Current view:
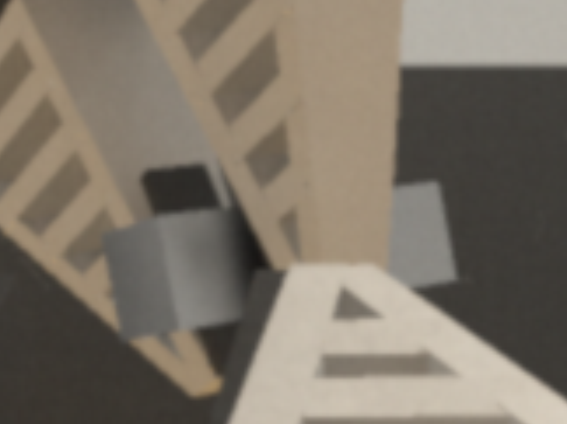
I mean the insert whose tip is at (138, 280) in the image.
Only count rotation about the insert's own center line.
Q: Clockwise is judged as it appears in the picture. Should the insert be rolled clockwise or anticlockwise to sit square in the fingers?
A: anticlockwise
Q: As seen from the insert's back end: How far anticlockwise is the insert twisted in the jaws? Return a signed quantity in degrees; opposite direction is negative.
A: 17
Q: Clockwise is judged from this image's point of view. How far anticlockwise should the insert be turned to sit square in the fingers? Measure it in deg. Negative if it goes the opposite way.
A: 17
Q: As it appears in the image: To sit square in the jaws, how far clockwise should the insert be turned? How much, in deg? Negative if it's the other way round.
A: -17
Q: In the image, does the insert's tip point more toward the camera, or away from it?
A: toward
